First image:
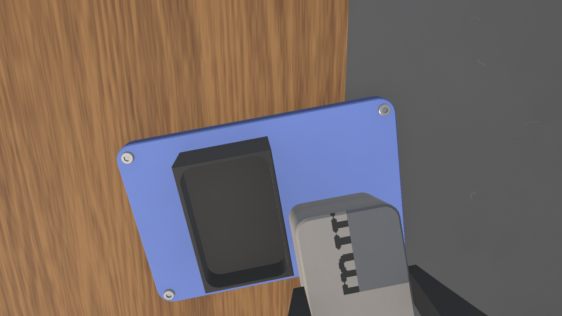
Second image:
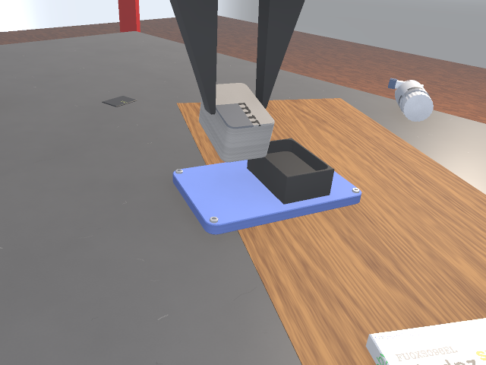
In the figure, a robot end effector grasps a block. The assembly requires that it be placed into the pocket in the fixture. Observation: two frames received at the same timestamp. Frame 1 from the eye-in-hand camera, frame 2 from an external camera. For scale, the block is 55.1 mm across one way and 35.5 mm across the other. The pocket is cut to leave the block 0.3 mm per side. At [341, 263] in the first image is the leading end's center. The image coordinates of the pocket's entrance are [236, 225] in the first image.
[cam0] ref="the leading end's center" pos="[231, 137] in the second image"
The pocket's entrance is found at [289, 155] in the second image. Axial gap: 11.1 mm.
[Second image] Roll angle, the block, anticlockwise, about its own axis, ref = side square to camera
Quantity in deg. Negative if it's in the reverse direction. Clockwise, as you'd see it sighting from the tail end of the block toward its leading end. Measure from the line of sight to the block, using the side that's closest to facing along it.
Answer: 28.3
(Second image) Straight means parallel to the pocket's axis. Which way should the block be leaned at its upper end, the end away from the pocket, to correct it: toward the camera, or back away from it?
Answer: Back away from it
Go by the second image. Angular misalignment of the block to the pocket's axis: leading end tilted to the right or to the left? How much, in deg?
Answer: left, 6.8°
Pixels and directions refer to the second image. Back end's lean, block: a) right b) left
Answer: a
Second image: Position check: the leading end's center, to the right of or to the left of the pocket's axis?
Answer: left
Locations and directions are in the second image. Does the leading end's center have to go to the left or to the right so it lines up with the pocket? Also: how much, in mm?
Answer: right, 44.2 mm
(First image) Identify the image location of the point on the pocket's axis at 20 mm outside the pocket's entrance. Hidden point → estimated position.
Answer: [235, 249]
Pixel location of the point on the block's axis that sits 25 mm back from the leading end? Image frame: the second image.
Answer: [236, 108]
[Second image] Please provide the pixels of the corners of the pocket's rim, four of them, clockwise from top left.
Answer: [251, 144], [291, 138], [331, 168], [287, 175]
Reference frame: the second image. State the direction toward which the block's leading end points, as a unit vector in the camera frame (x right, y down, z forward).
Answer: [-0.16, 0.74, 0.65]
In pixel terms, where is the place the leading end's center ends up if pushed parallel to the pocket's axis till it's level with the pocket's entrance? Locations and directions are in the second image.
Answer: [230, 151]
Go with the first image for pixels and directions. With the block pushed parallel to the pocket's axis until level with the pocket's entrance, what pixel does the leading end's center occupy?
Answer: [334, 249]
